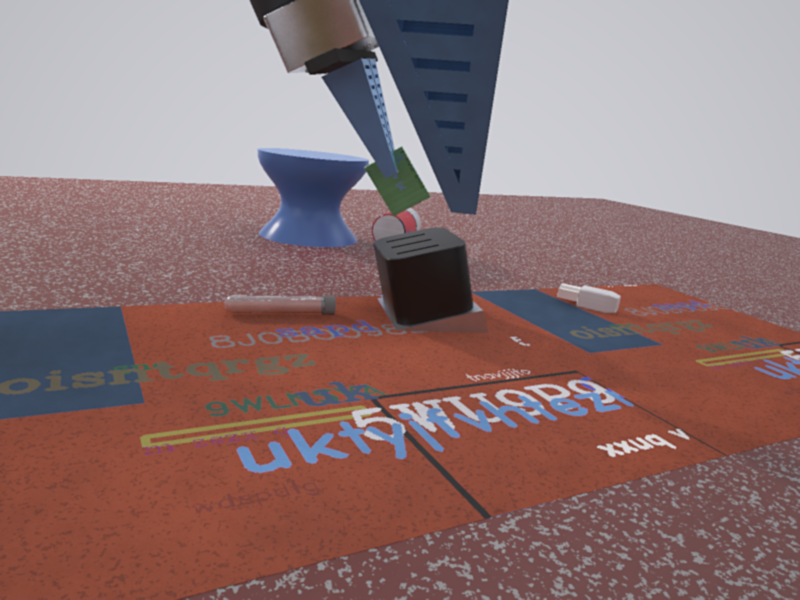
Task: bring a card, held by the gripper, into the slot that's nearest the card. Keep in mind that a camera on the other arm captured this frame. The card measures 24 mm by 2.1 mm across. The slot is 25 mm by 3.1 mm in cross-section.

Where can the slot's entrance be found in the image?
(418, 249)

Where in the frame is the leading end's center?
(411, 206)

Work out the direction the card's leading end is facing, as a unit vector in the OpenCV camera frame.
[0.50, 0.78, 0.37]

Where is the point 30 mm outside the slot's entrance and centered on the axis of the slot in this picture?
(410, 198)

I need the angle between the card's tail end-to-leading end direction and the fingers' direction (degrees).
10°

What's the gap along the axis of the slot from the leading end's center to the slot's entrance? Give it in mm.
25.2 mm

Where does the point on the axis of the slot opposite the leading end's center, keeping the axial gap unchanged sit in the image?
(411, 206)

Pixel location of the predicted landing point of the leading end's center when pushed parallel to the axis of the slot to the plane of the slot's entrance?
(418, 249)

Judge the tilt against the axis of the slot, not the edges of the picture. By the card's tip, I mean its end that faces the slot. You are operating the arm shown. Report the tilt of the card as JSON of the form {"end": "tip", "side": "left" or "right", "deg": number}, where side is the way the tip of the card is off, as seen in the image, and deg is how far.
{"end": "tip", "side": "right", "deg": 21}

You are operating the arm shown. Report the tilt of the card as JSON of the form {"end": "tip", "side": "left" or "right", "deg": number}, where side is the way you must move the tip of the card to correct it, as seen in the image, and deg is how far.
{"end": "tip", "side": "left", "deg": 21}

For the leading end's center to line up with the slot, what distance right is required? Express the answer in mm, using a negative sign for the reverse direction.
-0.3

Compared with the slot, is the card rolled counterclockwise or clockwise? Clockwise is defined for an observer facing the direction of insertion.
Clockwise

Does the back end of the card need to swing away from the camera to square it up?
Yes

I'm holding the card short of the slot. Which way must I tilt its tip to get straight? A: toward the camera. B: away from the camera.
A
